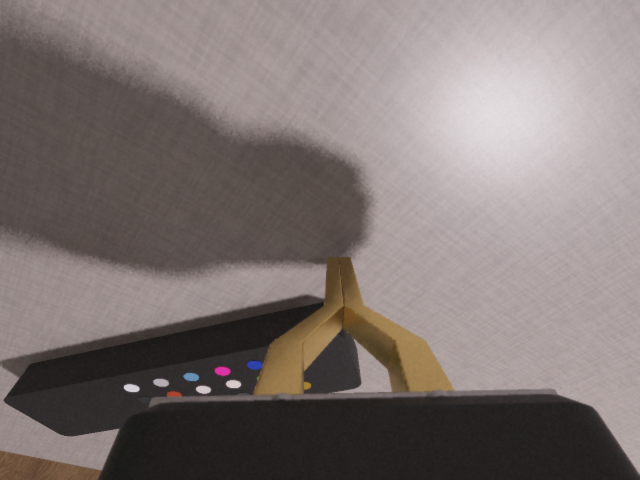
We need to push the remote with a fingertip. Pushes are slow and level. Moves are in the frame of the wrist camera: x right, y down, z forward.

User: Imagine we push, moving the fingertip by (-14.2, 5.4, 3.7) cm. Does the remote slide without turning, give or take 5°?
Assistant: Yes.

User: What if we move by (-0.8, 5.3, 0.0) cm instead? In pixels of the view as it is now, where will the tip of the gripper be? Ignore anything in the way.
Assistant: (317, 402)

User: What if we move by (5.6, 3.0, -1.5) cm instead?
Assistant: (499, 359)

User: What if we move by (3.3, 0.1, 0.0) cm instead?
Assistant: (420, 272)
